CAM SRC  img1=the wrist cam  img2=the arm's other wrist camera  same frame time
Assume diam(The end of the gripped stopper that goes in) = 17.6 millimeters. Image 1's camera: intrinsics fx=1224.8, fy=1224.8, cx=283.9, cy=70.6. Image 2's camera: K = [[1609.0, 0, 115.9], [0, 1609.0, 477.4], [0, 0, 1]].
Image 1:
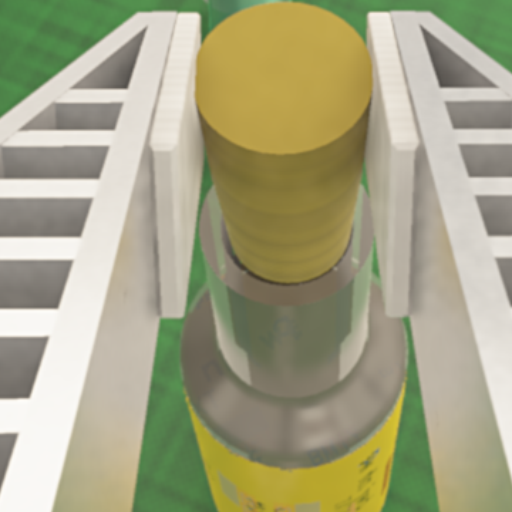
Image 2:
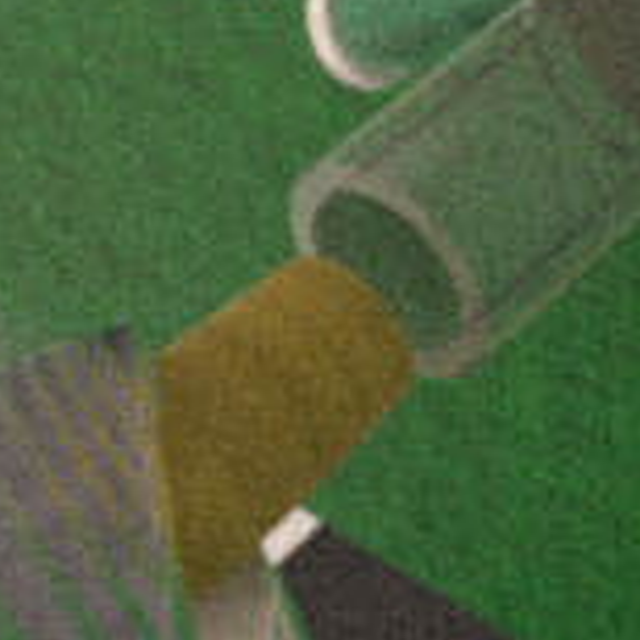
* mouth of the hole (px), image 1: (286, 223)
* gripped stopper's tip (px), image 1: (289, 226)
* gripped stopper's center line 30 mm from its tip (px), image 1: (283, 98)
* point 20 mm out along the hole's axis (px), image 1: (283, 149)
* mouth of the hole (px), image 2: (384, 274)
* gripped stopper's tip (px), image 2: (346, 329)
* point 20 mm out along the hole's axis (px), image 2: (233, 403)
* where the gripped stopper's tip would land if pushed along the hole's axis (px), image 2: (417, 268)
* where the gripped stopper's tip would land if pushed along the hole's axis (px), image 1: (291, 258)
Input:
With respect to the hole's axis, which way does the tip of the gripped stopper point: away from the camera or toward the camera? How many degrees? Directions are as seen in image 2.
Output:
0°
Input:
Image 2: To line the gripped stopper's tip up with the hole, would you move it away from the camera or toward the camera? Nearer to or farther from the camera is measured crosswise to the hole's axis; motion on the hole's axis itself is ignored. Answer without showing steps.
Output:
away
